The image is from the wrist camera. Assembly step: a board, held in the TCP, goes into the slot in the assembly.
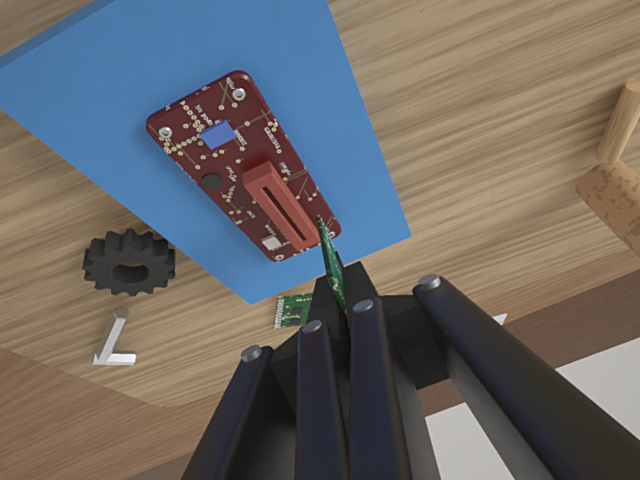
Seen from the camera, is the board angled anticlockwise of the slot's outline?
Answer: No
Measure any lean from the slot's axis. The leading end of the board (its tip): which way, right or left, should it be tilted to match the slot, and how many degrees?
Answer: Left, 3°
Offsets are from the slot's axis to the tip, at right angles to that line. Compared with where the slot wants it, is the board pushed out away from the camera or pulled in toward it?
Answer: Pushed out
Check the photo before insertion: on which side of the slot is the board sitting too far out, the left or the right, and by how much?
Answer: The right, 15.0 mm
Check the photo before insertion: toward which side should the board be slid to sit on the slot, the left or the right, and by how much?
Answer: The left, 15.0 mm
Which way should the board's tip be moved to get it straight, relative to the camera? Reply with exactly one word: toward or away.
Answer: toward
